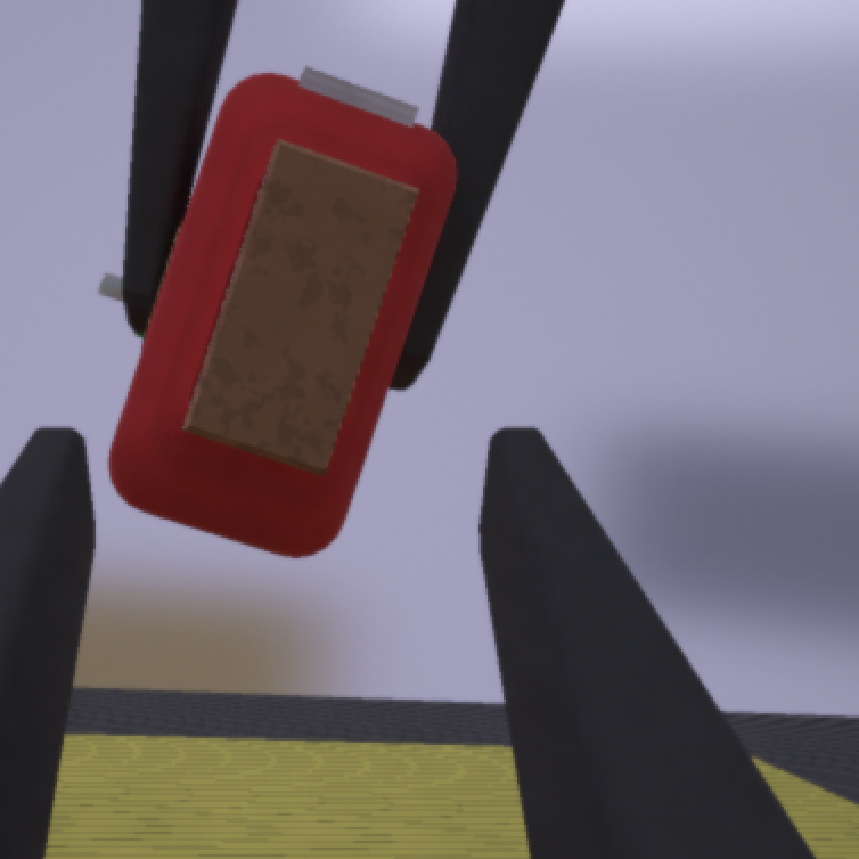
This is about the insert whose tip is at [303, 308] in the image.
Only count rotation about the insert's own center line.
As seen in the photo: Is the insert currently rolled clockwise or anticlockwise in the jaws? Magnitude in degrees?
6° clockwise
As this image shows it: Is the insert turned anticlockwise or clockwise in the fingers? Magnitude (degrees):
6° clockwise
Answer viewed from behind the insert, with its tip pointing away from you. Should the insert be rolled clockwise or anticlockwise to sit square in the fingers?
Clockwise
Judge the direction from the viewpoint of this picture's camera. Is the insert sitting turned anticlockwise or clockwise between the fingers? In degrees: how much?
6° clockwise
